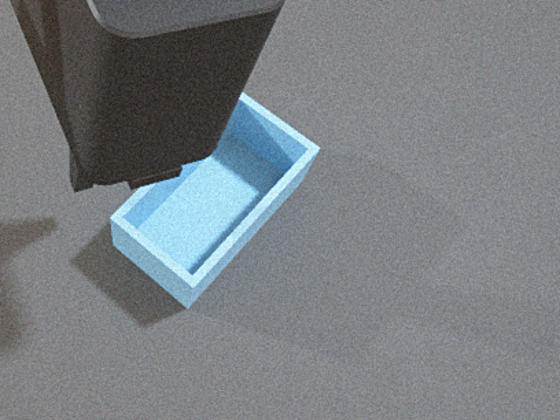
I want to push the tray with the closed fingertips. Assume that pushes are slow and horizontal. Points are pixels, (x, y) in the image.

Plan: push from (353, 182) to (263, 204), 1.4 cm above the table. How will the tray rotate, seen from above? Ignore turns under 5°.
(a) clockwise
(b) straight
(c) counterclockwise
c
